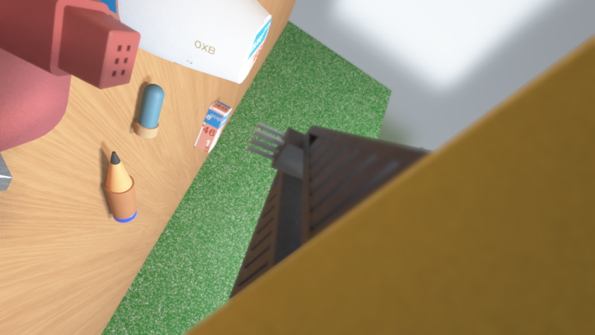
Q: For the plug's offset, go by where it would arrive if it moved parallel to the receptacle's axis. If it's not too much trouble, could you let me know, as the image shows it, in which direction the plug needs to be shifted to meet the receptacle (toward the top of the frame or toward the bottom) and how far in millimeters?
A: Toward the top of the frame, 1.1 mm
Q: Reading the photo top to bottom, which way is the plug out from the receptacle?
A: Toward the bottom
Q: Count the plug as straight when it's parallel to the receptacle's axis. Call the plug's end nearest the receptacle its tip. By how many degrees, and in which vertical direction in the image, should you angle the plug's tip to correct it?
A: 5.7° up
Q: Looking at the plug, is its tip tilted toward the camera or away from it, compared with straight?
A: toward
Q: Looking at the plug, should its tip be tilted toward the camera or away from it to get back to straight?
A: away
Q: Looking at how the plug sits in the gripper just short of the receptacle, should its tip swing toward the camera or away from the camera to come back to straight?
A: Its tip should swing 5.7° away from the camera.
